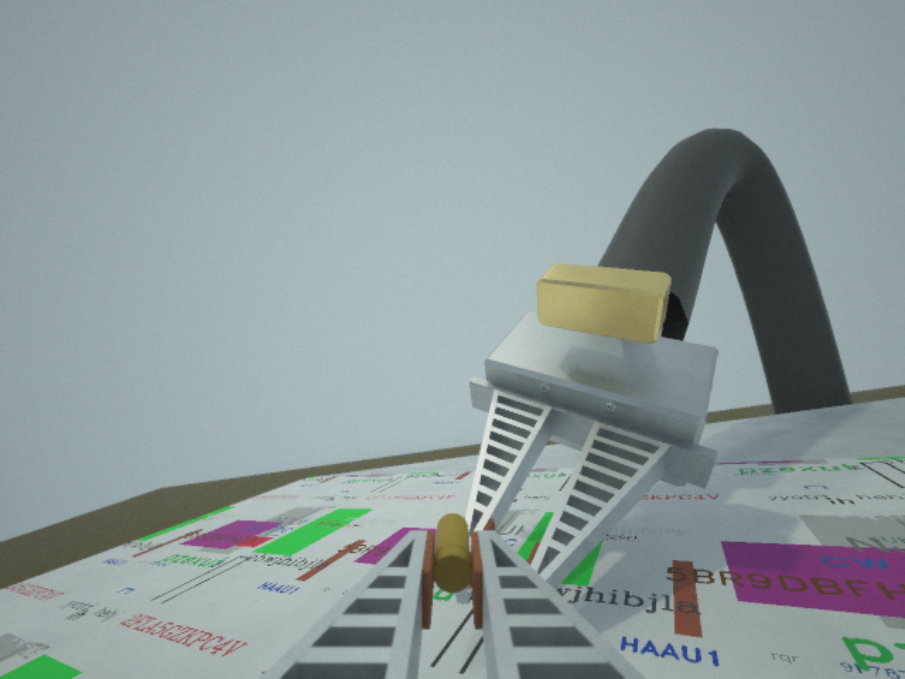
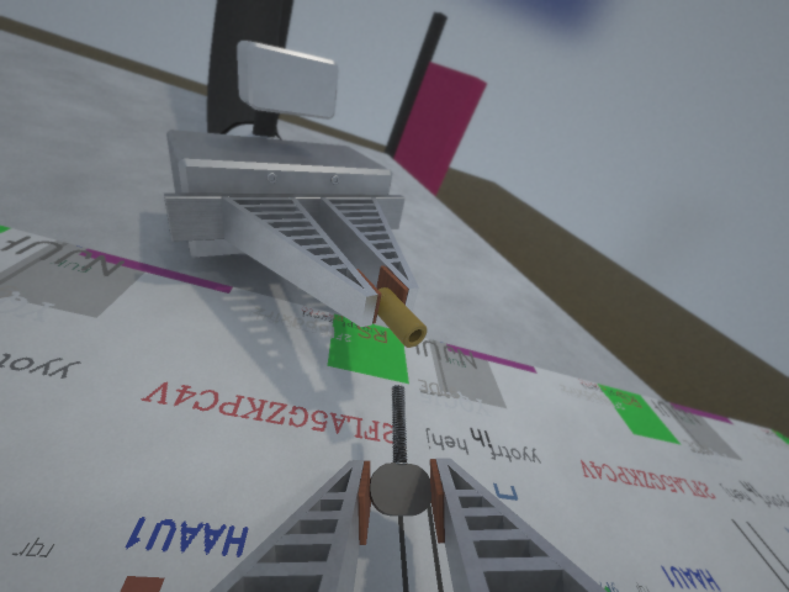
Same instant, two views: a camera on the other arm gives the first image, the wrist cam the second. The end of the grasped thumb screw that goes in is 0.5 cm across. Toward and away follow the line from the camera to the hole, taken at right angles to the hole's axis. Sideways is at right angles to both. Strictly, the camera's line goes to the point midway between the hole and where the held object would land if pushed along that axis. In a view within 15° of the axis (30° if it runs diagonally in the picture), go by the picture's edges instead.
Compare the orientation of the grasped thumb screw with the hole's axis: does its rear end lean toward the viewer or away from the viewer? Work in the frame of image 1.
away
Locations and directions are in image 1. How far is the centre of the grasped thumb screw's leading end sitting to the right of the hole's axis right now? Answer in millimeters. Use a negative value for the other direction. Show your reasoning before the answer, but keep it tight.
Leading end at (461, 595), hole at (452, 528)
Gap along the axis ≈ 1.4 mm
Pushed straight in, it lands at (462, 598)
Its miss has a component of 8.0 px to the right
Scale that way ≈ 3.16 px/mm
Offset = 8.0 / 3.16 = 2.5 mm
Answer: +2.5
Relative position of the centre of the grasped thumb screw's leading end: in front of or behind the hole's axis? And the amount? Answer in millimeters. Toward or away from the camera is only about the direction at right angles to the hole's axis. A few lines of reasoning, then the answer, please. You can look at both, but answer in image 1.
Image 1: leading end at (461, 595), hole at (452, 528)
Image 2: leading end at (398, 387), hole at (416, 336)
Let g be the gap along the axis, d the offset away from image 1's camera, and s the offset to the right in image 1
s ≈ 2.5 mm
In image 1 it looks -19.4 mm out along the axis: 0.43 g - 0.9 d + 0.02 s = -19.4
In image 2 it looks 9.0 mm out along the axis: 0.83 g + 0.4 d - 0.39 s = 9.0
Solving: g = 1.3 mm, d = 22.2 mm
Answer: 22.2 mm behind
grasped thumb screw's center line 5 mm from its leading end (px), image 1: (468, 592)
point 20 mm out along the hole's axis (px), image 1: (452, 502)
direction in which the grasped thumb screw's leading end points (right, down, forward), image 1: [-0.45, -0.30, -0.84]
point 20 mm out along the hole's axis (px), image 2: (453, 377)
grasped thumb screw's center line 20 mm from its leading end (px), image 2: (399, 444)
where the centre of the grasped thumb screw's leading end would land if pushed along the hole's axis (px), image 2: (396, 384)
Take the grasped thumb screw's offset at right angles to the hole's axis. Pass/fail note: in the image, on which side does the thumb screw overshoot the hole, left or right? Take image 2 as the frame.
Left
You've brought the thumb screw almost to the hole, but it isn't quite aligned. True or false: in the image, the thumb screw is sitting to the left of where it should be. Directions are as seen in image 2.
True
